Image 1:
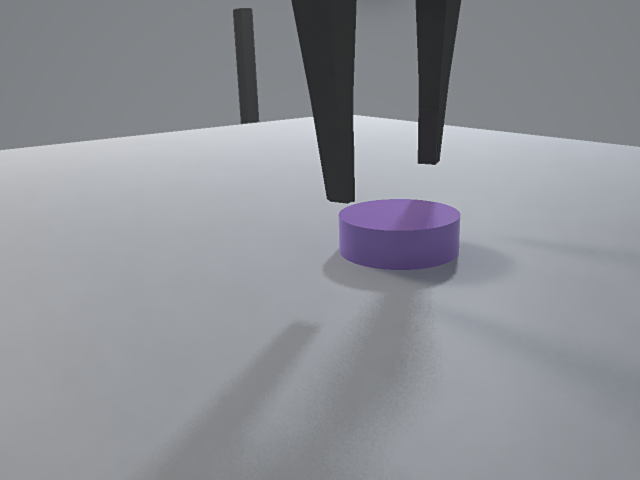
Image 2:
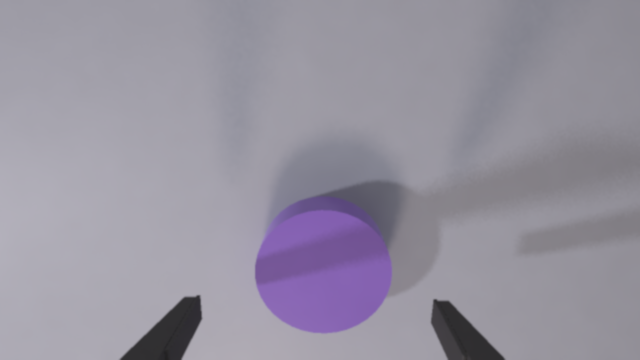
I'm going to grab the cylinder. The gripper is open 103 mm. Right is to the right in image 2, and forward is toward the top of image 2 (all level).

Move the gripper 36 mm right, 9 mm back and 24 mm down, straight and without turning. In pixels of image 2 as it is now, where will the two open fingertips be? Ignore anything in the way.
[287, 294] and [485, 297]

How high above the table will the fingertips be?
15 mm

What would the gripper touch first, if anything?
The cylinder

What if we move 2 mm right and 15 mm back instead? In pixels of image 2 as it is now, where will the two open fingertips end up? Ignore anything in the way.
[207, 334] and [432, 338]

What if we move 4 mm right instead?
[211, 306] and [441, 310]
